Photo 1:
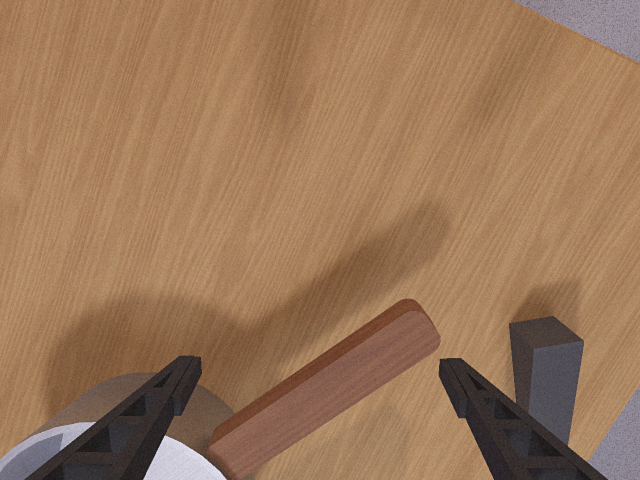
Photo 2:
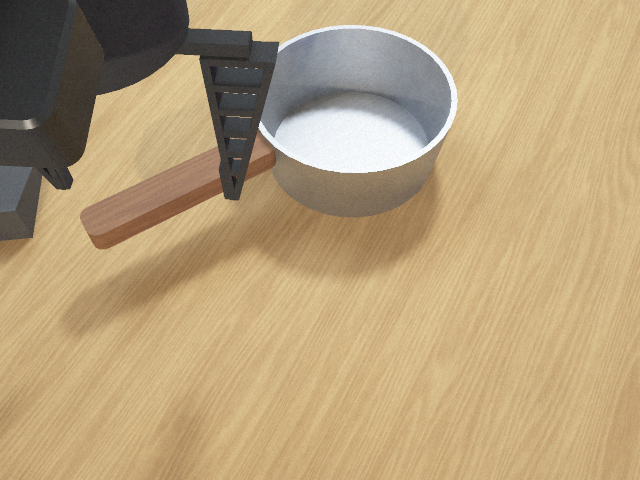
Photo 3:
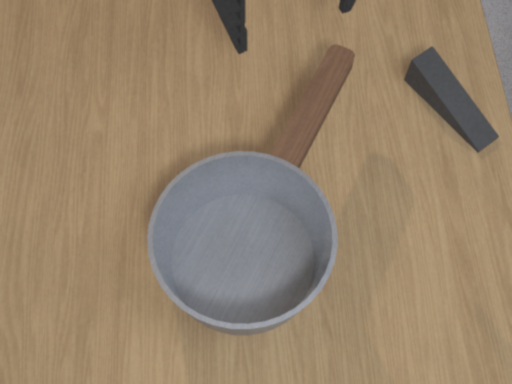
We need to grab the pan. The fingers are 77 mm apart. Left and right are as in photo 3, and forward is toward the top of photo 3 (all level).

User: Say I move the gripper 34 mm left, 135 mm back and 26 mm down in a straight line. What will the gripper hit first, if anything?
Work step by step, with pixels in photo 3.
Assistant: Path of the gripper's tip: [293, 29] to [245, 214]
Height above the table: 92 mm to 66 mm
Nothing is in the way.
Answer: Nothing
